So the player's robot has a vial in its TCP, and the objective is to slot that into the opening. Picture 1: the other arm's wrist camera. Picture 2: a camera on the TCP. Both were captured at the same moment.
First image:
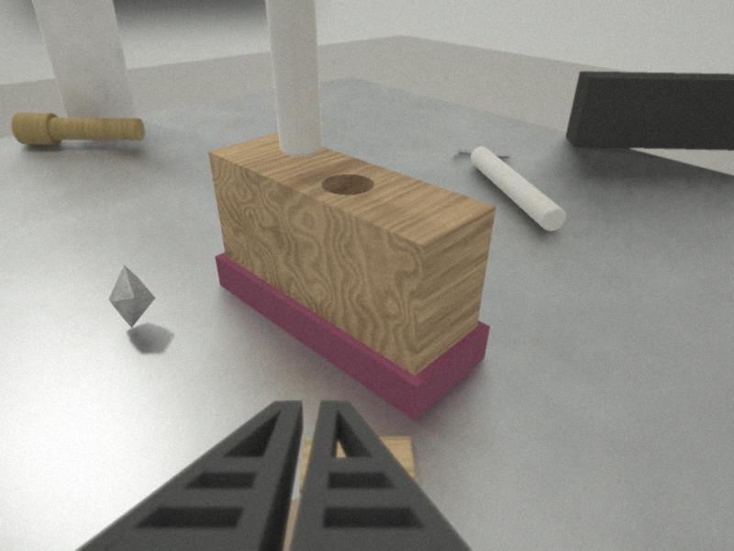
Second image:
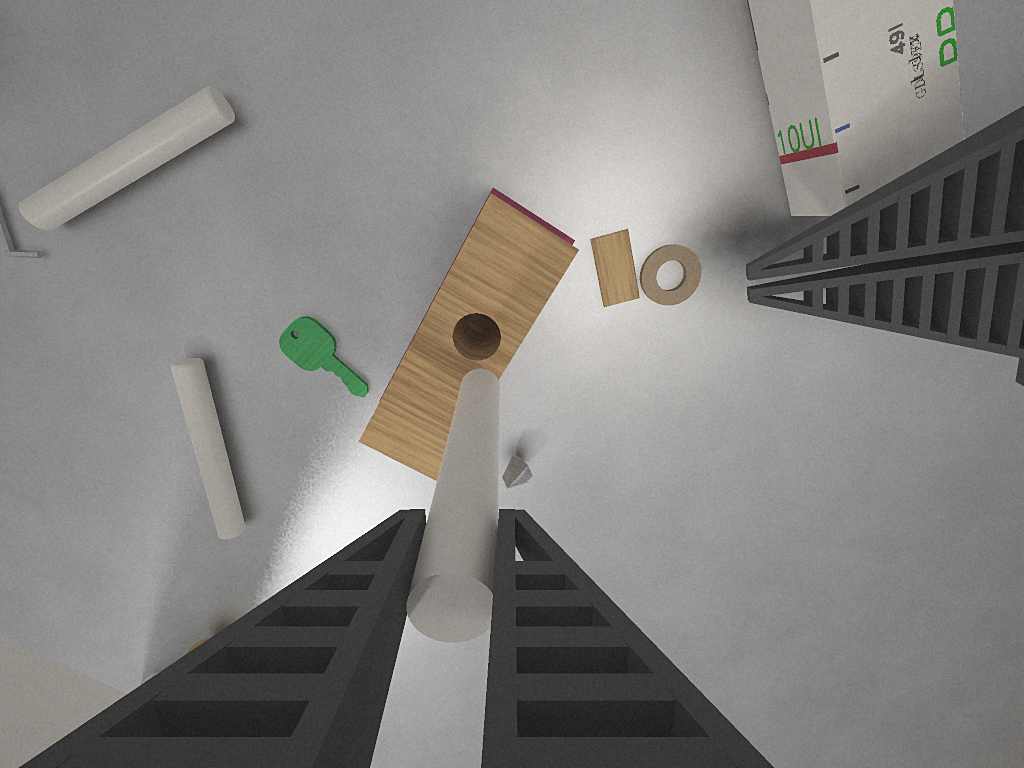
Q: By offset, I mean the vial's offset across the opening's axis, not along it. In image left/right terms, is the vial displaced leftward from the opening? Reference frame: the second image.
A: No
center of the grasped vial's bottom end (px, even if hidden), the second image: (480, 386)
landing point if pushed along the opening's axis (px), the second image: (482, 376)
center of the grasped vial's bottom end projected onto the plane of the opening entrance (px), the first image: (303, 181)

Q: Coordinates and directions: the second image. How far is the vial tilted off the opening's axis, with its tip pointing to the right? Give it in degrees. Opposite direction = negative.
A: -1
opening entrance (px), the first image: (347, 184)
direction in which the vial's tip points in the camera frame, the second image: [-0.02, -0.35, 0.94]
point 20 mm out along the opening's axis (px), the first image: (347, 120)

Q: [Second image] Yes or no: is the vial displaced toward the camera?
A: No

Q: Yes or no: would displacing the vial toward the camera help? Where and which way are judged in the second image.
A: Yes
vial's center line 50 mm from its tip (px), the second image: (471, 457)
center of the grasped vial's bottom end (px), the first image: (301, 149)
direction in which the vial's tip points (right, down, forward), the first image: [0.00, 0.83, 0.56]
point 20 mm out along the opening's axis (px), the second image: (472, 352)
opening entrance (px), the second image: (476, 337)

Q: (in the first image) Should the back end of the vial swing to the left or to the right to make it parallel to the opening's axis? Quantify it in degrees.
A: 0 degrees
